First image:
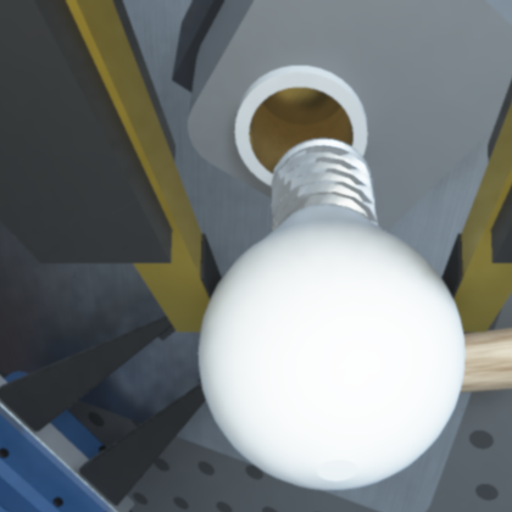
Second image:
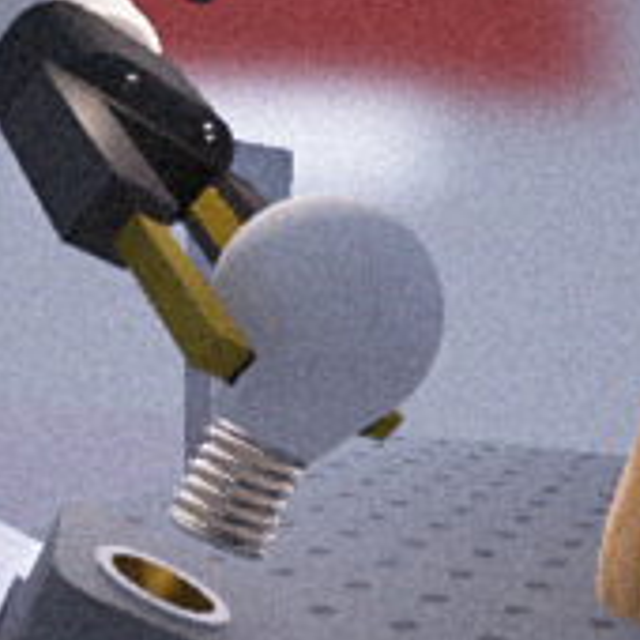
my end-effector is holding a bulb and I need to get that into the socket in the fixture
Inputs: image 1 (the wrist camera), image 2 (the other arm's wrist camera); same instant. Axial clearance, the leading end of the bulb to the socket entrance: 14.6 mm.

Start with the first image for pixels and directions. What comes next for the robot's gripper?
Swing the bulb's rear end 2.5° away from the camera, pivoting on its leading end. Move the bulb 5.4 mm left and 2.2 mm toward the camera. Then push it straight in.
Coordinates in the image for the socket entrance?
(301, 138)
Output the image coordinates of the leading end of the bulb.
(322, 182)
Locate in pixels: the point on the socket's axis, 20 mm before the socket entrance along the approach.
(300, 189)
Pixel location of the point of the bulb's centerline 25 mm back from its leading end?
(325, 250)
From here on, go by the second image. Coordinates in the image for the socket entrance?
(163, 583)
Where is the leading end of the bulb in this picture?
(212, 537)
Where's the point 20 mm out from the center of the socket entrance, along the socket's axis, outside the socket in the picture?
(202, 508)
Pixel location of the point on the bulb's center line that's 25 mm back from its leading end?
(261, 441)
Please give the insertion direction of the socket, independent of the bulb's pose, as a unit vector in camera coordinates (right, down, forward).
[-0.46, 0.89, 0.06]
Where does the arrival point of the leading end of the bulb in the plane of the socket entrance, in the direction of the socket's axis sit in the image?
(184, 591)
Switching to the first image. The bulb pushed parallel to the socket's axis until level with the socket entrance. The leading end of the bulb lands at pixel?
(321, 146)
